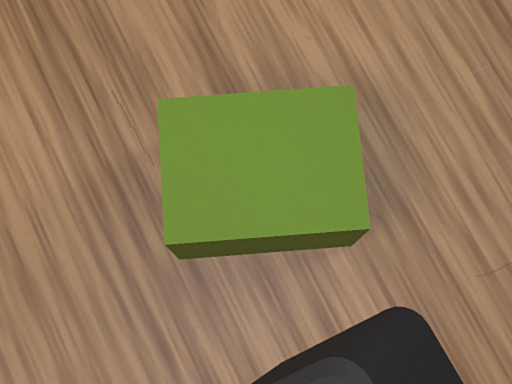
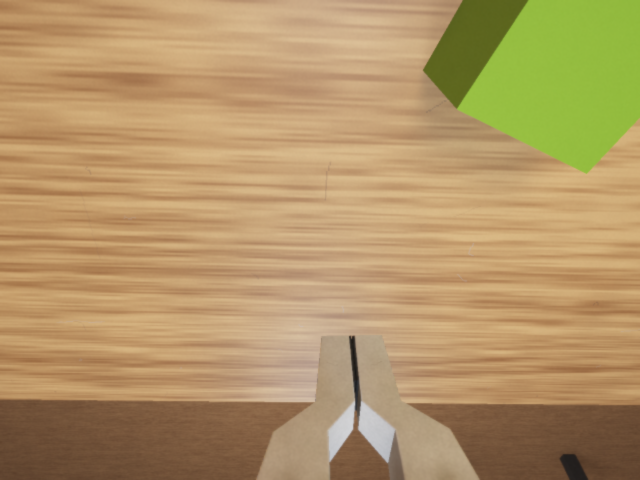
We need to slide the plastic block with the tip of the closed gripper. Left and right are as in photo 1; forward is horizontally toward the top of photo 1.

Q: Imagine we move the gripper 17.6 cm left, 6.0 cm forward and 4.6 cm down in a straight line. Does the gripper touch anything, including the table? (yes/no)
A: yes
